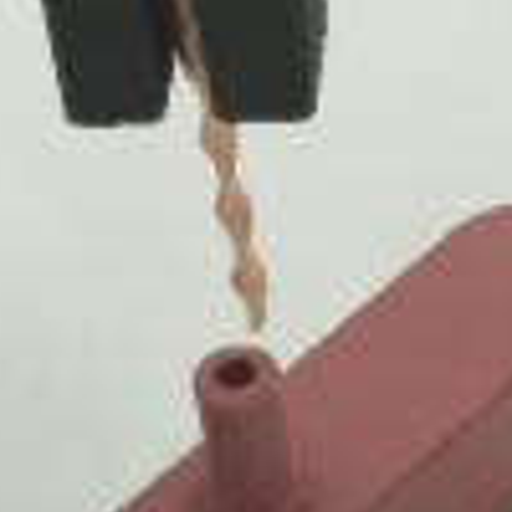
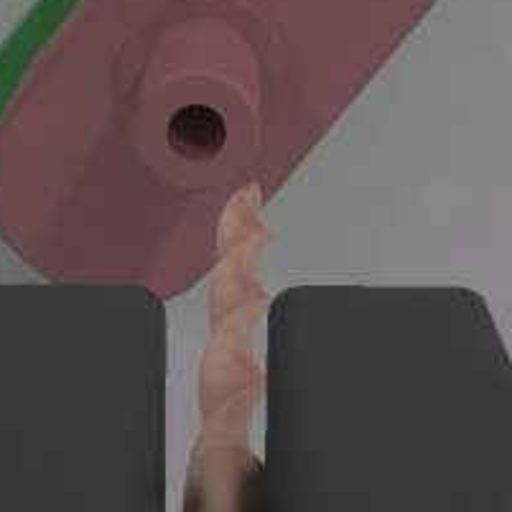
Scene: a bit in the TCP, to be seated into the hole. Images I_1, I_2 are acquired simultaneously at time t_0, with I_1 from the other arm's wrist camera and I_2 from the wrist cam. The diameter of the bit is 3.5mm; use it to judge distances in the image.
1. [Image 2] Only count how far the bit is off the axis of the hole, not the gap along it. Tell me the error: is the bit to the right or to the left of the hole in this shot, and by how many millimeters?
To the right, 3.5 millimeters
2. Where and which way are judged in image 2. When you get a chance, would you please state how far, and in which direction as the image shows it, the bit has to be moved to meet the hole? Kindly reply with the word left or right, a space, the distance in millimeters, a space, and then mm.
left 3.5 mm
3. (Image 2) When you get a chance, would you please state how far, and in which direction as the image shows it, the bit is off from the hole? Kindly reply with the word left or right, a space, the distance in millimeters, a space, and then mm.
right 3.5 mm
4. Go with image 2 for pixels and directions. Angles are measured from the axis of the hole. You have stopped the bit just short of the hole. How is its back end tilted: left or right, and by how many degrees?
Left, 2°
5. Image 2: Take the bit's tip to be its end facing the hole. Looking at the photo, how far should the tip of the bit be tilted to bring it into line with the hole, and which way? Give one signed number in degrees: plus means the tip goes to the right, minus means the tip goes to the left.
-2°
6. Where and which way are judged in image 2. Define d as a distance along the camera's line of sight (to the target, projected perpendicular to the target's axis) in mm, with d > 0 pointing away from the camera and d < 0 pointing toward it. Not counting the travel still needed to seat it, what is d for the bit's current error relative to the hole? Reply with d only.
1.8
